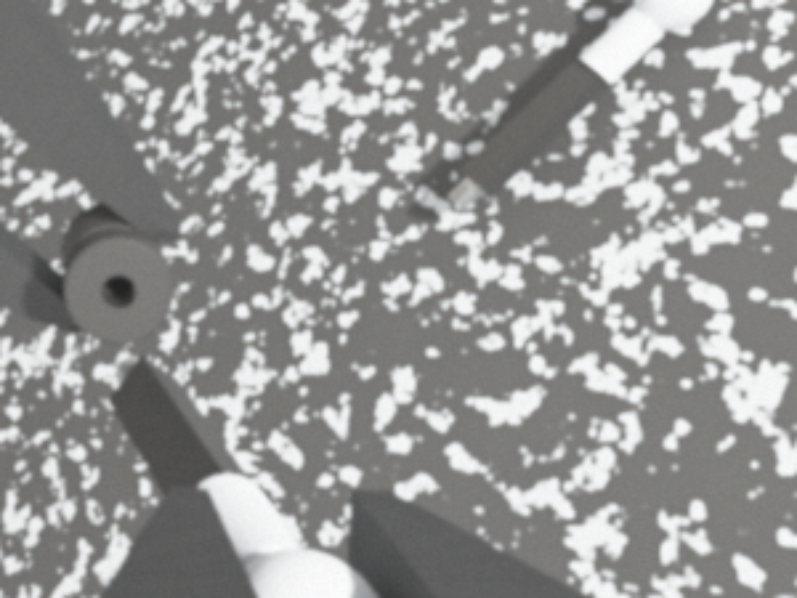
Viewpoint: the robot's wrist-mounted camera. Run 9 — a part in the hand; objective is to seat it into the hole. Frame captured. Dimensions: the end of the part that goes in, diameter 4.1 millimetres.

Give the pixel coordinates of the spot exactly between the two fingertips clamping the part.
(276, 555)

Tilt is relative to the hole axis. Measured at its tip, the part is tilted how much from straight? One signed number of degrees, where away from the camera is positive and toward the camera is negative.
-2°

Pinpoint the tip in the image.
(131, 373)

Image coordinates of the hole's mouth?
(118, 292)

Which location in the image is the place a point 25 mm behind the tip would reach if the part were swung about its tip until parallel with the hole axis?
(148, 462)

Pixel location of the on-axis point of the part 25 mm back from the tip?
(190, 463)

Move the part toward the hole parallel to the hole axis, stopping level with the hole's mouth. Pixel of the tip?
(120, 313)

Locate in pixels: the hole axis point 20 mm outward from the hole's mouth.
(127, 341)

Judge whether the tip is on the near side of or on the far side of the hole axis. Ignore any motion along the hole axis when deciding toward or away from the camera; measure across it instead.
far side

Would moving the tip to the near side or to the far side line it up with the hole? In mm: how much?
2.9 mm to the near side

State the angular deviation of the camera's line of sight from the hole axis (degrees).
16
